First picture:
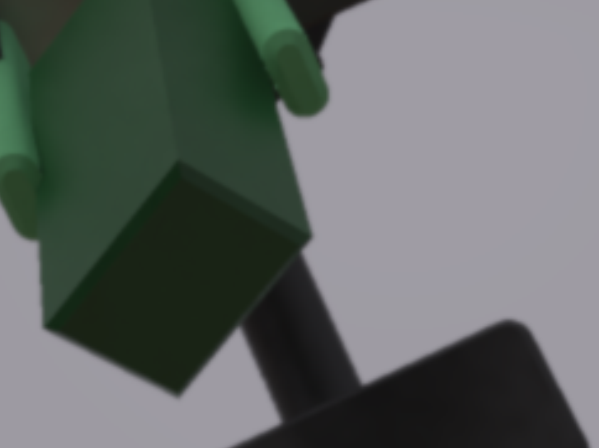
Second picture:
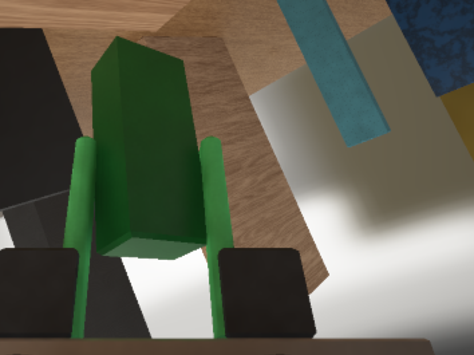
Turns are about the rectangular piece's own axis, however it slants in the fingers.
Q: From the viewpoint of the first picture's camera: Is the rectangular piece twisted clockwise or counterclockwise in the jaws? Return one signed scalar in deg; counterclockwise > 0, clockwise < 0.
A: 32
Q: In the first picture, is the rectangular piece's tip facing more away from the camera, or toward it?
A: Toward
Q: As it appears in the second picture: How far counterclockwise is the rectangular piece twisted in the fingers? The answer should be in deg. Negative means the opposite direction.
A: -32
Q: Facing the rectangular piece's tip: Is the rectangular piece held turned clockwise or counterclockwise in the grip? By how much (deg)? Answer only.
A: Counterclockwise, 32 degrees
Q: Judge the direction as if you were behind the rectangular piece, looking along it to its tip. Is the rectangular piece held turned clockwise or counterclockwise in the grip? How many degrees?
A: Clockwise, 32 degrees
